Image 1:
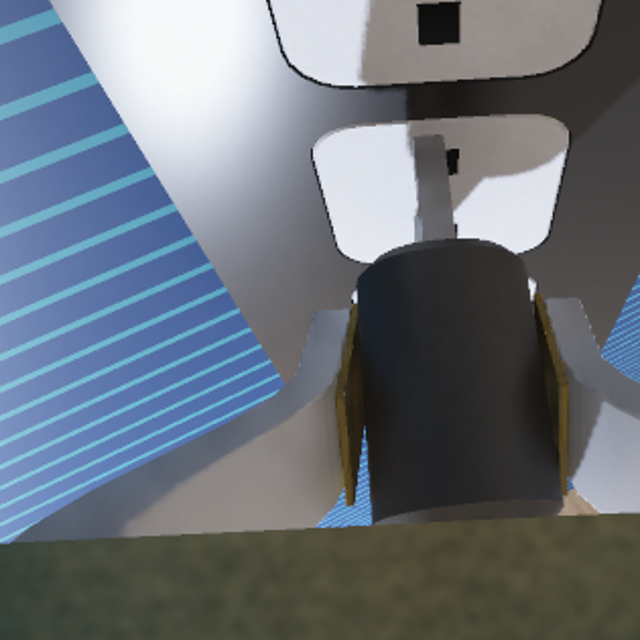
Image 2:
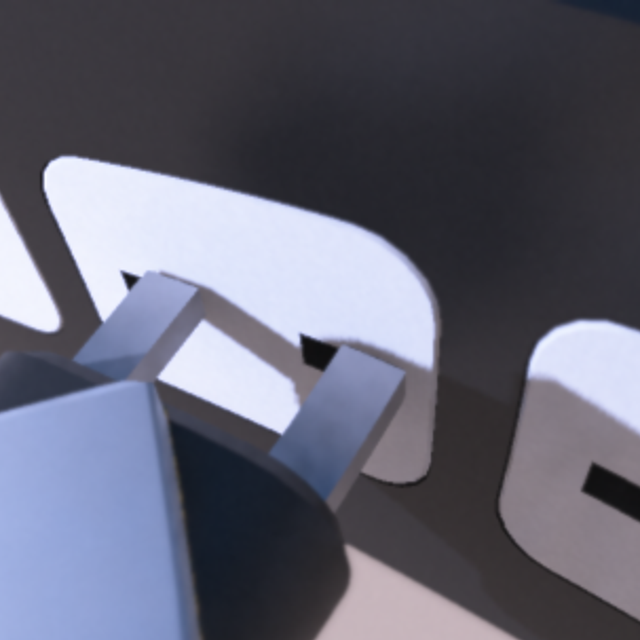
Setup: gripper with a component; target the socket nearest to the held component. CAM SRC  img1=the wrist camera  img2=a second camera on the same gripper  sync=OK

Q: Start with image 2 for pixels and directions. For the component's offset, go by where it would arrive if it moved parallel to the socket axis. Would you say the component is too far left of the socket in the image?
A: No
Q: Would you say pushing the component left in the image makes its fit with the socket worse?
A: No
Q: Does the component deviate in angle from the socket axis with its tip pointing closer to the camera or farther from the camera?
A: closer
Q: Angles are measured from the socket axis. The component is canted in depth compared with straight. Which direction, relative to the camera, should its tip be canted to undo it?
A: Away from the camera
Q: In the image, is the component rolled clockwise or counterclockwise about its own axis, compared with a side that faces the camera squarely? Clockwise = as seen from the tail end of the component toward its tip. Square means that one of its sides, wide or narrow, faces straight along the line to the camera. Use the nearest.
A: counterclockwise
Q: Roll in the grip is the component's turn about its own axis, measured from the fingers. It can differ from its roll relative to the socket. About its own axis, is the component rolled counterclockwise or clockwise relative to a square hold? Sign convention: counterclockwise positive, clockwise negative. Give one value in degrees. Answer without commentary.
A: -2.6
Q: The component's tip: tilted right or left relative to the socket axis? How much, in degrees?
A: 1.1 degrees left
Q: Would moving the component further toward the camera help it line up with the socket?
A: No
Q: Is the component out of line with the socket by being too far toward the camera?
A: Yes
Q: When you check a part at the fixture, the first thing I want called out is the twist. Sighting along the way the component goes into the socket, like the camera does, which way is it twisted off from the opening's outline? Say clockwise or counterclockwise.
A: clockwise
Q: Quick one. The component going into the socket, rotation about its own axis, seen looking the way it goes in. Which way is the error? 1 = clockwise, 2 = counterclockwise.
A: 1
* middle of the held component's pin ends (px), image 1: (427, 187)
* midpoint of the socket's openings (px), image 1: (442, 200)
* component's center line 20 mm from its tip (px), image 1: (441, 317)
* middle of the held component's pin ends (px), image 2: (273, 324)
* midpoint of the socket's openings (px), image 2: (235, 323)
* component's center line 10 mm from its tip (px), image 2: (217, 401)
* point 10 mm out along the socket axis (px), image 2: (179, 393)
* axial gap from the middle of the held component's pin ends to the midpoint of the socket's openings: 0 mm
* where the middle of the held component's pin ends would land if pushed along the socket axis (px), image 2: (274, 323)
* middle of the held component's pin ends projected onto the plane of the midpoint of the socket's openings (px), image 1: (426, 185)
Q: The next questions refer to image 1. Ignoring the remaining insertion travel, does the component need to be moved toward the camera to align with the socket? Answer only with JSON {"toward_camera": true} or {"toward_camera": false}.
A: {"toward_camera": false}
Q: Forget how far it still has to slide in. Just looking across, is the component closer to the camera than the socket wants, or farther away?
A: closer
